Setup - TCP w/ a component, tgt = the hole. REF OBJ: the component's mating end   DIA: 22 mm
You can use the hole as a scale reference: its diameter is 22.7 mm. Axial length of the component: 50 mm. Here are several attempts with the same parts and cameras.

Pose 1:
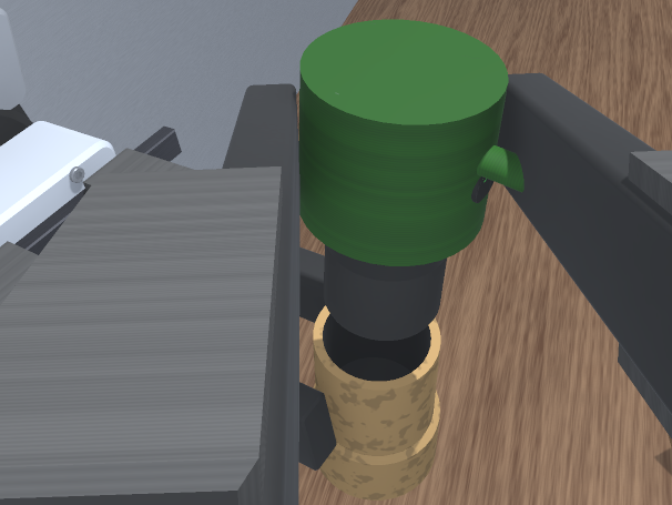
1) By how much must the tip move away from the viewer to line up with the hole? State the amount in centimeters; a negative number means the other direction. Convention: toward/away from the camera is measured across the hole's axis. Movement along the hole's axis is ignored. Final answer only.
0.69
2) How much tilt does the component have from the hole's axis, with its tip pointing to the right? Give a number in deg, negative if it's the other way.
-3
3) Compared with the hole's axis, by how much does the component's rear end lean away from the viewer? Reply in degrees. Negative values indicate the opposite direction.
5
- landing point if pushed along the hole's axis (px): [379, 362]

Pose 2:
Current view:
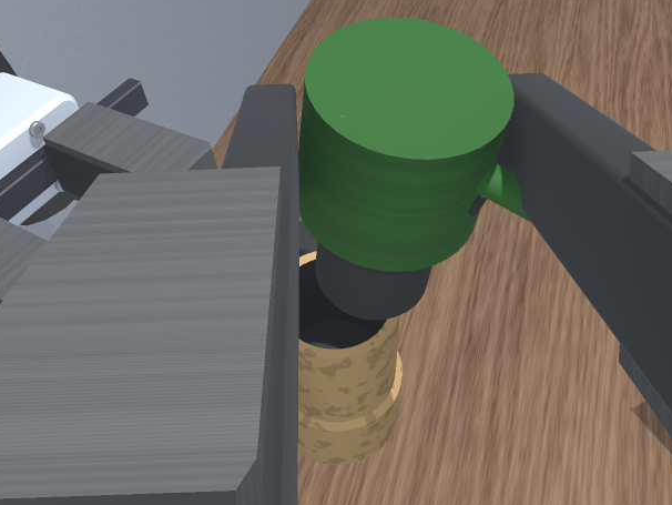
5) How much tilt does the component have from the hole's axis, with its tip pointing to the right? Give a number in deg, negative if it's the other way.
-6
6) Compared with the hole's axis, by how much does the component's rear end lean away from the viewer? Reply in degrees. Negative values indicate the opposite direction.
-2
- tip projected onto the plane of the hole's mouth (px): [369, 300]

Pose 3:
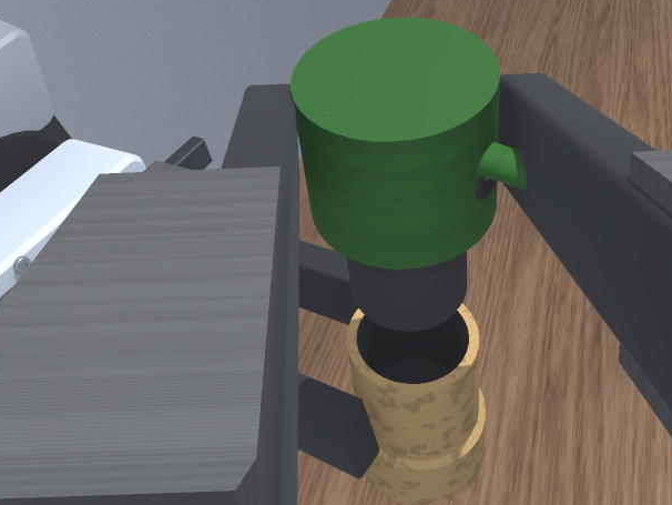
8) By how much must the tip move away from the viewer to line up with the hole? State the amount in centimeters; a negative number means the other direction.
0.02
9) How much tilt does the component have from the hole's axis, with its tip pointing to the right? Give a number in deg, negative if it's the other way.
0
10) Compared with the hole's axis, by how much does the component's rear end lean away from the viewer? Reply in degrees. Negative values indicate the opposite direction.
0
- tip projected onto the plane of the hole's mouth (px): [412, 337]

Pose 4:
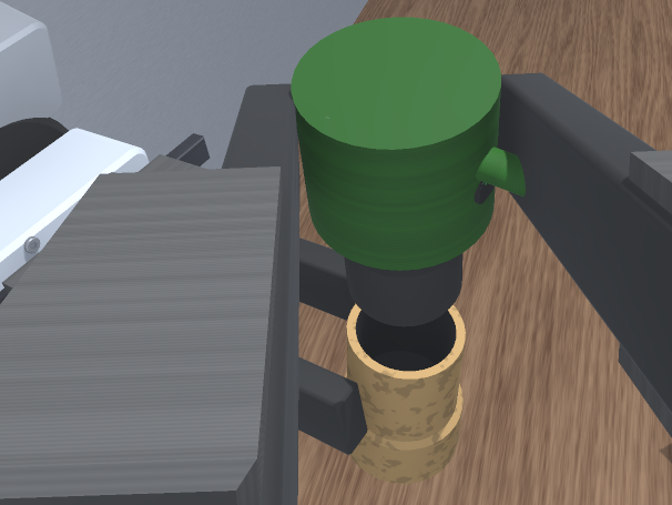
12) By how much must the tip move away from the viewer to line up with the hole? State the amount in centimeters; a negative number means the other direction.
1.26
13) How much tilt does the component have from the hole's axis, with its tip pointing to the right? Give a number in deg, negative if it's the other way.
4
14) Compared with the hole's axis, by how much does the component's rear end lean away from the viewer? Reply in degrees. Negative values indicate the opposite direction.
-3
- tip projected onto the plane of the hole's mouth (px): [399, 375]

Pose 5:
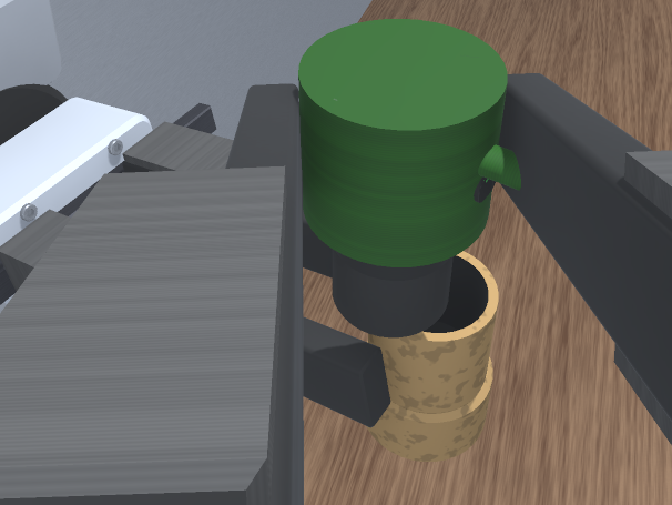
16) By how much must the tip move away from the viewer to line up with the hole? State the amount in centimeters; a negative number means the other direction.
1.33
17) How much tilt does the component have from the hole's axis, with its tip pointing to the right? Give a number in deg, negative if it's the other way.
0
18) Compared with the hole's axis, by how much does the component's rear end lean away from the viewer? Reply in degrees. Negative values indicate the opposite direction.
2
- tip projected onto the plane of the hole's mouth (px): [388, 336]

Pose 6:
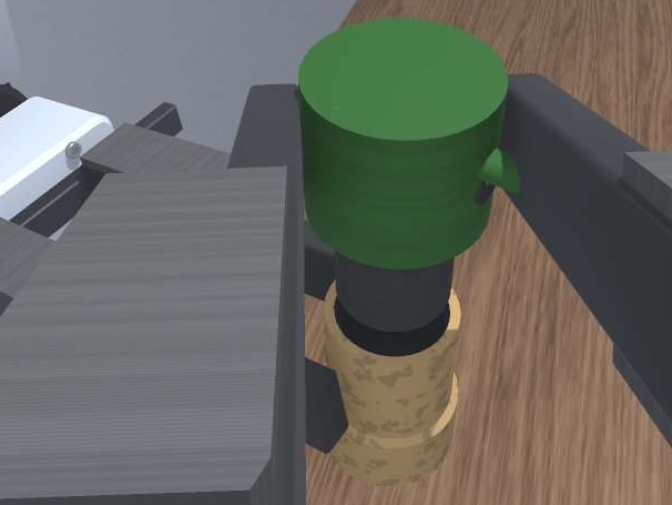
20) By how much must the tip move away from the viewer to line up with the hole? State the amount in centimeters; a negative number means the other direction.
0.00
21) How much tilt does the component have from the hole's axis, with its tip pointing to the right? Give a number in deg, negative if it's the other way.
0
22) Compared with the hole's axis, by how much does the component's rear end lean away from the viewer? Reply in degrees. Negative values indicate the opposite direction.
0
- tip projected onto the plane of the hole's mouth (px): [391, 308]

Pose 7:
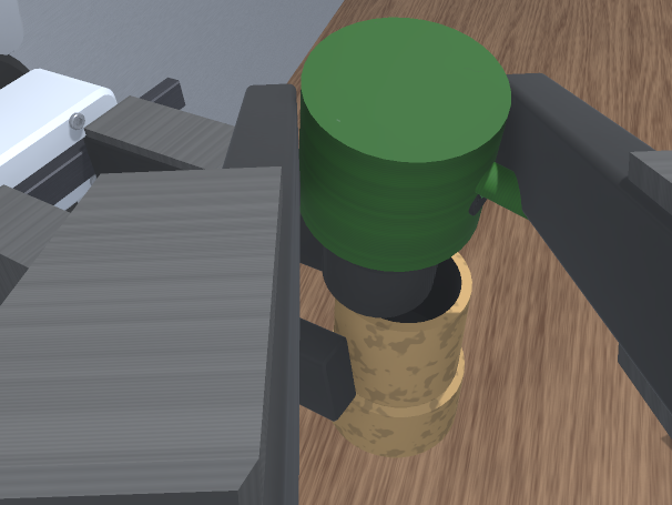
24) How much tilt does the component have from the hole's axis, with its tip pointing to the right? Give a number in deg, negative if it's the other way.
-3
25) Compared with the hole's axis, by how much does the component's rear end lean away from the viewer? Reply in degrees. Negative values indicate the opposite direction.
-7
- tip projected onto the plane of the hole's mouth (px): [377, 276]

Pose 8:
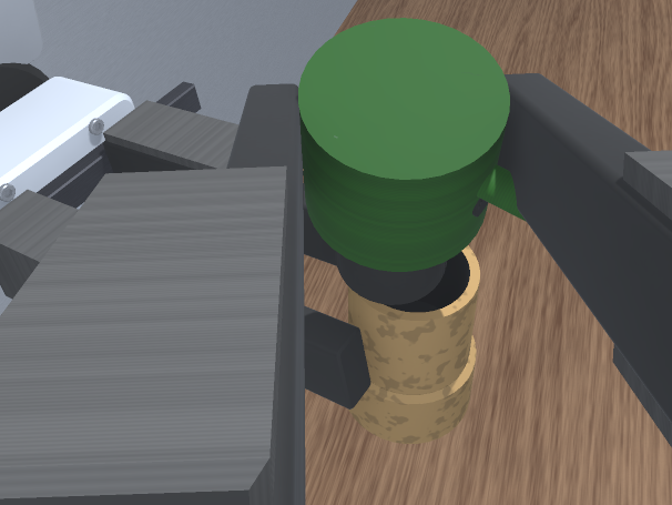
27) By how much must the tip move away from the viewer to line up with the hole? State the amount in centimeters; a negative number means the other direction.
0.21
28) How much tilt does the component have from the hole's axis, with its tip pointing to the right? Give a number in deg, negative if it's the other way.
-1
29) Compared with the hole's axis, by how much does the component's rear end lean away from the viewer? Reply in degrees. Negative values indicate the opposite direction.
-13
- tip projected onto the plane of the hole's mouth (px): [390, 274]
